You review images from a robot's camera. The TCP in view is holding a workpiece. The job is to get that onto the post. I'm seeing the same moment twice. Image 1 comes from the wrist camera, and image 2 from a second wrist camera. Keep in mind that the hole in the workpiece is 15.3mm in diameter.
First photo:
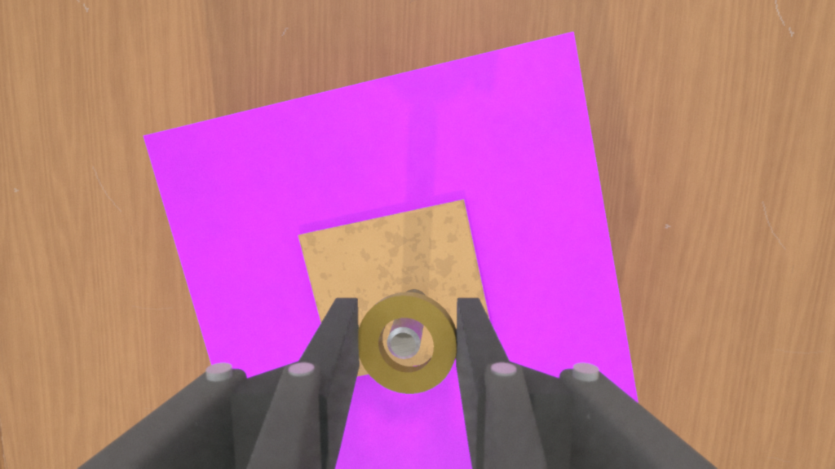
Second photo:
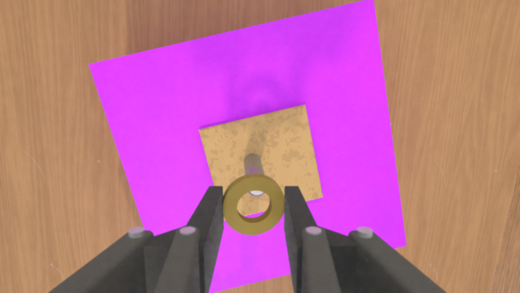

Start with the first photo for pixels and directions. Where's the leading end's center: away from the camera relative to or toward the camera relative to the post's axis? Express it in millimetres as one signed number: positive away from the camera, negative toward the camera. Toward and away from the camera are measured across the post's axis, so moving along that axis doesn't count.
-4.6
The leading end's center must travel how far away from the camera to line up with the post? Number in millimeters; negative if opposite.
4.6
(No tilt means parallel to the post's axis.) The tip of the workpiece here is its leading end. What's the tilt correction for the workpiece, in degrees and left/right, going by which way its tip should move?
7.1° left
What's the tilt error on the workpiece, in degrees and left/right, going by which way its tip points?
7.1° right
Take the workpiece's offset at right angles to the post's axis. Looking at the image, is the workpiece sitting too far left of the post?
No
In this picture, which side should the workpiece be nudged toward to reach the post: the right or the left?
It should be nudged toward the left.
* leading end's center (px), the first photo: (409, 340)
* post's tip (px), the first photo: (403, 344)
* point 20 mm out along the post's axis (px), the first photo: (395, 373)
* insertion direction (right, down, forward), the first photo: [0.07, -0.17, 0.98]
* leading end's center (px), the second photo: (252, 202)
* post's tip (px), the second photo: (257, 187)
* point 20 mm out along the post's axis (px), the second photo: (260, 204)
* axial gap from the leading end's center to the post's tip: 7.2 mm
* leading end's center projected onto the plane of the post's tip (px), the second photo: (252, 196)
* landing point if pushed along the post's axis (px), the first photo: (411, 331)
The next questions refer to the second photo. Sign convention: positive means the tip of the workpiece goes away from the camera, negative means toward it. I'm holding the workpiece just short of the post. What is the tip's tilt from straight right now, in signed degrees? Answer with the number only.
-3.9
